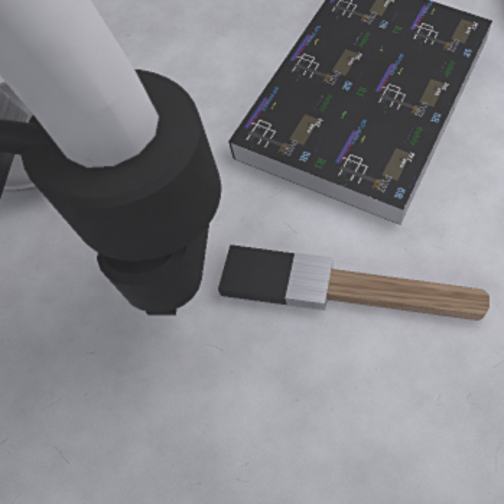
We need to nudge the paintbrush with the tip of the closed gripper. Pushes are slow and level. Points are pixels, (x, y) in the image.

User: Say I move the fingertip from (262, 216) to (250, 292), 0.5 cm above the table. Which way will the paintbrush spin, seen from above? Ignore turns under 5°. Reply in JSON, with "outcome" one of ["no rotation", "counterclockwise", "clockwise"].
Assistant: {"outcome": "counterclockwise"}
